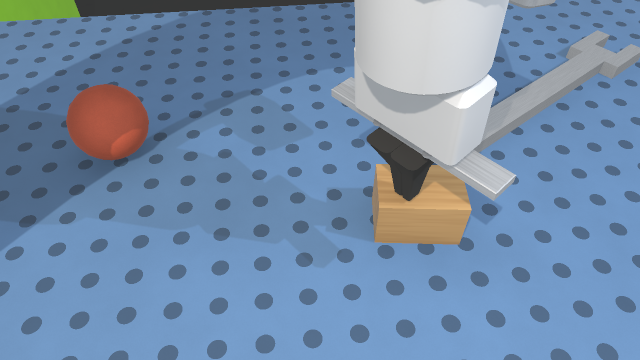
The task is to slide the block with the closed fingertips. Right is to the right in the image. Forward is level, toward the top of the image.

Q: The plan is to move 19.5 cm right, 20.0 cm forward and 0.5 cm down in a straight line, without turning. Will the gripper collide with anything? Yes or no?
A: No
